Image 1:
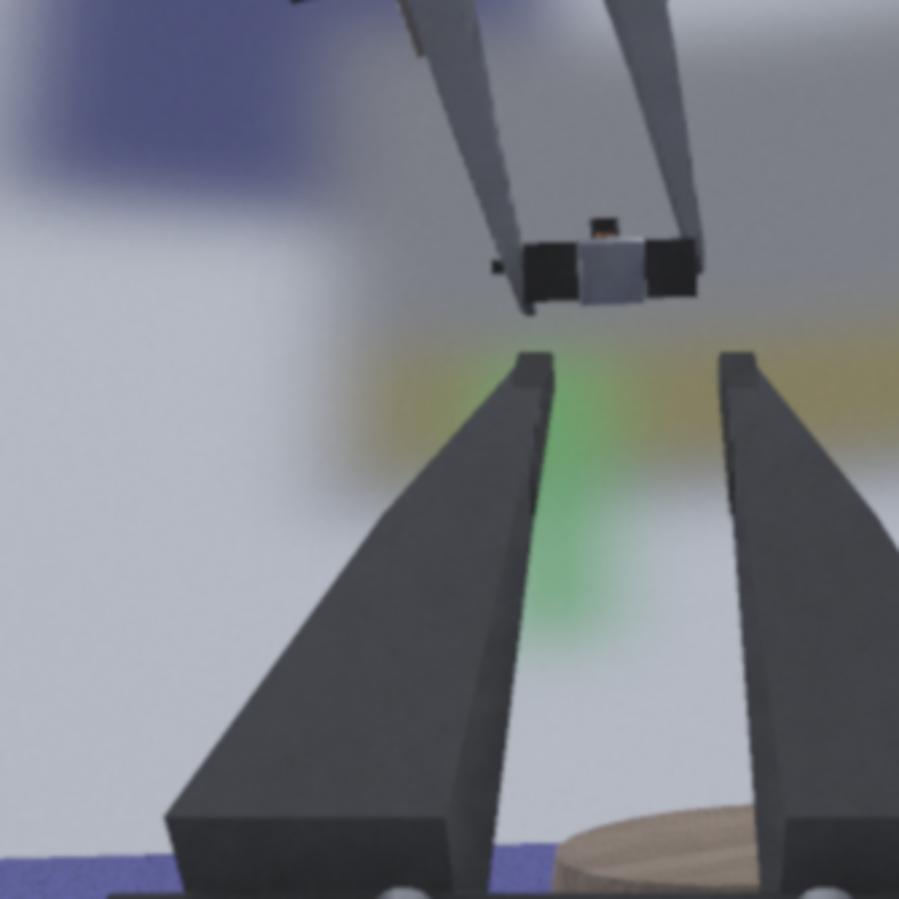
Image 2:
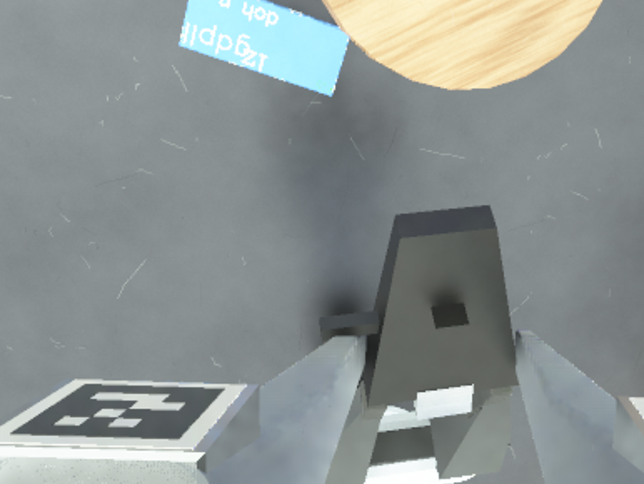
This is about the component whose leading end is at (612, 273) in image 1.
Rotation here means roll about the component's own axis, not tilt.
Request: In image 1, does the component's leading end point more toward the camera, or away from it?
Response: toward
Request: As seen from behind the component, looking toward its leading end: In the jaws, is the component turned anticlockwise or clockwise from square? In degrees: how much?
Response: 12° anticlockwise
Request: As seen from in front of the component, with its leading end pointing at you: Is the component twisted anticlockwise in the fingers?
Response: no
